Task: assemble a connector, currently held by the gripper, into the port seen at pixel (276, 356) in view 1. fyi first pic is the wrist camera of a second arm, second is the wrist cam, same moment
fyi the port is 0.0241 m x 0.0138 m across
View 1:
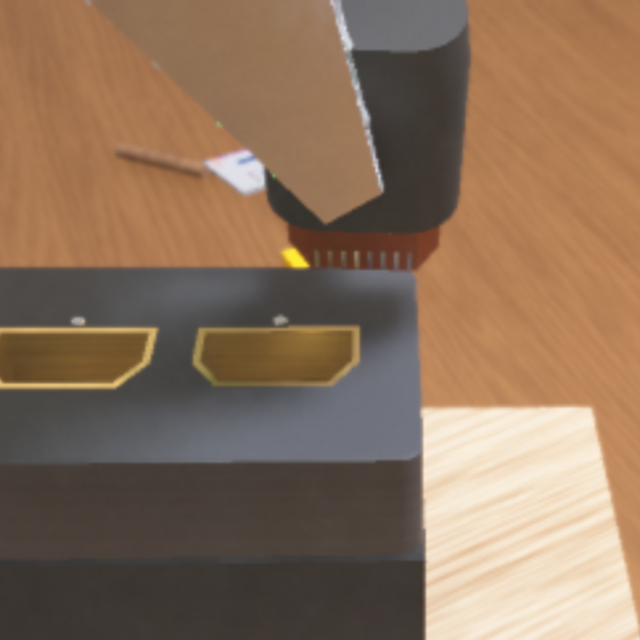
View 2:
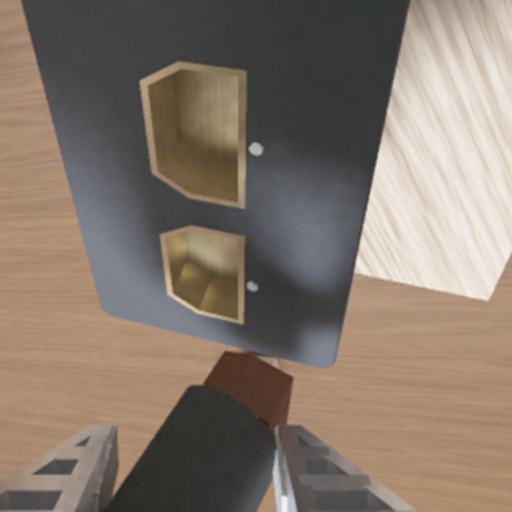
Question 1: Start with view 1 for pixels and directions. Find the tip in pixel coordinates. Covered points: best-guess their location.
[364, 238]

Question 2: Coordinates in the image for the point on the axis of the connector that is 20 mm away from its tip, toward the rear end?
[361, 130]

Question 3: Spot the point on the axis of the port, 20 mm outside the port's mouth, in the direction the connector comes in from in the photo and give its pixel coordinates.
[263, 238]

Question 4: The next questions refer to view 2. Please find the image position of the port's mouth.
[203, 274]

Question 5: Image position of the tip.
[256, 390]

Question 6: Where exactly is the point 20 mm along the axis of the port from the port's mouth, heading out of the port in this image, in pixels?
[166, 367]

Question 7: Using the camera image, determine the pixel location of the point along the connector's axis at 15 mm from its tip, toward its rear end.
[213, 464]

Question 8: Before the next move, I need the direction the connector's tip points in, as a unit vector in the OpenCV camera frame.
[0.52, -0.57, 0.64]

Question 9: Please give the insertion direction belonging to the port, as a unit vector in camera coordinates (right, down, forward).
[0.28, -0.62, 0.73]

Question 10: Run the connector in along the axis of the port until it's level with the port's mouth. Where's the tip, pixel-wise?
[271, 334]

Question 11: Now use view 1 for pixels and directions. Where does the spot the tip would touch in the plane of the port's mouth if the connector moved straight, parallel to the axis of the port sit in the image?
[366, 307]

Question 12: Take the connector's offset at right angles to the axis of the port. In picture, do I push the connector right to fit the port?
No

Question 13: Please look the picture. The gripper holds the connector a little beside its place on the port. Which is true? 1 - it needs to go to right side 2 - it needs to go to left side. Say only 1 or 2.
2

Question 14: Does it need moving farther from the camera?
No.

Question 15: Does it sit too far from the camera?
Yes.

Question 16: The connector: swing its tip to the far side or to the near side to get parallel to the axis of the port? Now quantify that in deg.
near side, 15°

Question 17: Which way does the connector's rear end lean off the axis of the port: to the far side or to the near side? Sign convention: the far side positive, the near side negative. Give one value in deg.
-15
